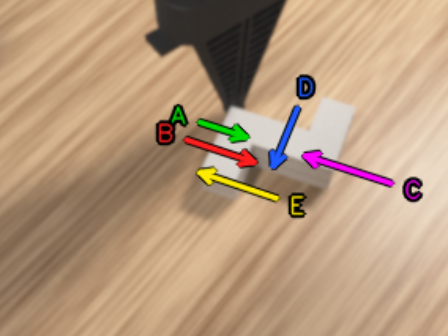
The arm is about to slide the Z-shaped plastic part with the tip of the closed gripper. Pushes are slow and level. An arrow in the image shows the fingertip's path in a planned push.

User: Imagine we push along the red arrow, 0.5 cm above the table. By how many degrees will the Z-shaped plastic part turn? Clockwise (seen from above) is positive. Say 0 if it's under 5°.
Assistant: -7
